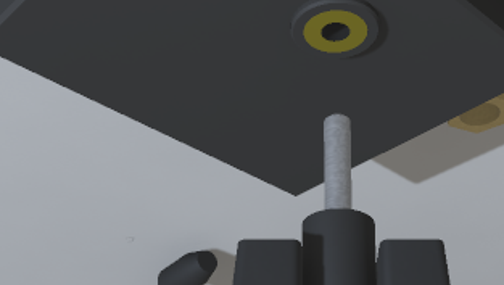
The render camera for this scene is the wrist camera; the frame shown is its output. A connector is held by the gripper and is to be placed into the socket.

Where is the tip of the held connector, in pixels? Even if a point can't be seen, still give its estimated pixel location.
(337, 118)

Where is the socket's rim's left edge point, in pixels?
(320, 32)

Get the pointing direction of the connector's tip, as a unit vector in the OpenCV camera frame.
[0.01, -0.93, 0.36]

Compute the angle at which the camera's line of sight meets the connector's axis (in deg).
56.5

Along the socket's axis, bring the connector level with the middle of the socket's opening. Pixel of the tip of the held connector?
(335, 32)

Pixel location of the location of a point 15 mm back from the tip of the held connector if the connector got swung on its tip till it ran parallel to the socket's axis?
(338, 207)

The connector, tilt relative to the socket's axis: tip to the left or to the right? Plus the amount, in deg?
0.4 degrees right
